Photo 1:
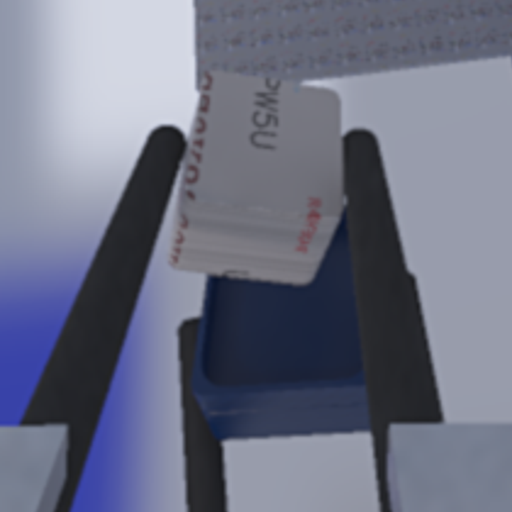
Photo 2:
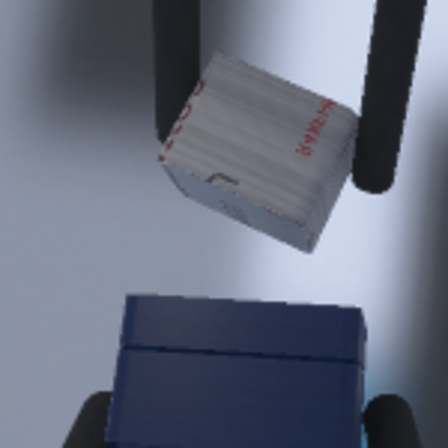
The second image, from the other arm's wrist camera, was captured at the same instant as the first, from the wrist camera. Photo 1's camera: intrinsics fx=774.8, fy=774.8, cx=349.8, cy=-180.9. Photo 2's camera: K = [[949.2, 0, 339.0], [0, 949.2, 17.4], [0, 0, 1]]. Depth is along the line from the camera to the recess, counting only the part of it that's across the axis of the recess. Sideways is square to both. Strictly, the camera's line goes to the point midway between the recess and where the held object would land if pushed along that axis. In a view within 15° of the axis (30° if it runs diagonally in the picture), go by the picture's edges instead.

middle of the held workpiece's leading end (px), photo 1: (247, 206)
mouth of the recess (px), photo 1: (288, 290)
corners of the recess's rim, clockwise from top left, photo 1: (219, 218), (366, 208), (371, 377), (196, 388)
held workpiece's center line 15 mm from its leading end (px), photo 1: (259, 169)
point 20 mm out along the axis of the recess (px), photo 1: (276, 247)
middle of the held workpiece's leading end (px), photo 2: (237, 209)
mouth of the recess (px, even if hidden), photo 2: (256, 313)
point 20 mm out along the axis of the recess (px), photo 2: (265, 215)
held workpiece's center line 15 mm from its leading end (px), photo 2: (267, 149)
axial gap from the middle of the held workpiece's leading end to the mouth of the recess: 23 mm
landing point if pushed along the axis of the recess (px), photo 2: (226, 316)
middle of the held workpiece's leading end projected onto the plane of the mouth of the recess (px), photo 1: (261, 256)
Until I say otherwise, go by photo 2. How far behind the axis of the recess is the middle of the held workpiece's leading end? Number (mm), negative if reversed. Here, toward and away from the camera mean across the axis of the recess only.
10
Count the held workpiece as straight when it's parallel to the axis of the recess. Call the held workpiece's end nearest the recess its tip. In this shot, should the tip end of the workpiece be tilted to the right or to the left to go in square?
It should be tilted to the right.
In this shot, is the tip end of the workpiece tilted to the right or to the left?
It's tilted to the left.
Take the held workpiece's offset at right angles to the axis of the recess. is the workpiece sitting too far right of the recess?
no
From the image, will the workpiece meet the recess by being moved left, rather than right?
No
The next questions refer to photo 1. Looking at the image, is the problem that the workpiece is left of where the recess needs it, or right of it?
It's left of it.
